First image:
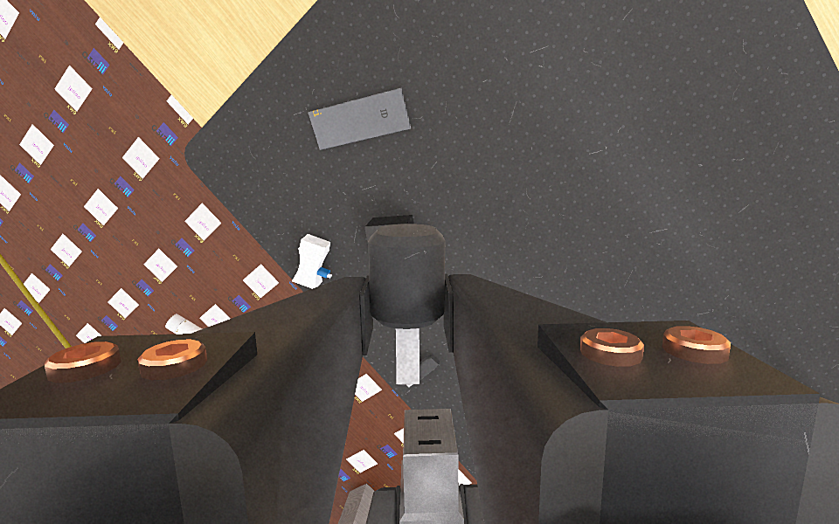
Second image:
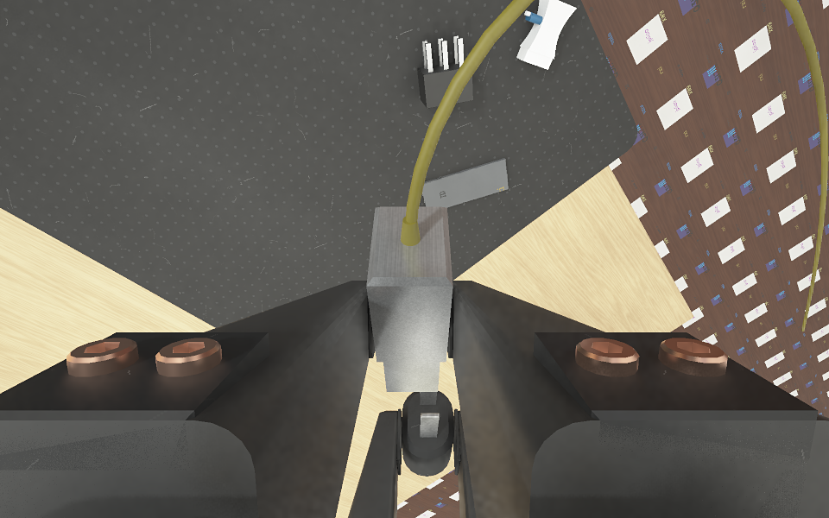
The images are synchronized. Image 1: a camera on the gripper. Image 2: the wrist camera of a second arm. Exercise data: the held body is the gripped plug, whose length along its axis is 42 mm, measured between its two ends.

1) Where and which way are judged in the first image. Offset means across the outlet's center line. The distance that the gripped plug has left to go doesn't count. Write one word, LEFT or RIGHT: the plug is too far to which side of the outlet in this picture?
LEFT
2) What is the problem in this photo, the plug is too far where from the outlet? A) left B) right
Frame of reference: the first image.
A
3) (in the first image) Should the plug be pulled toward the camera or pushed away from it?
pushed
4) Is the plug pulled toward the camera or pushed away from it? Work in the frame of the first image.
pulled
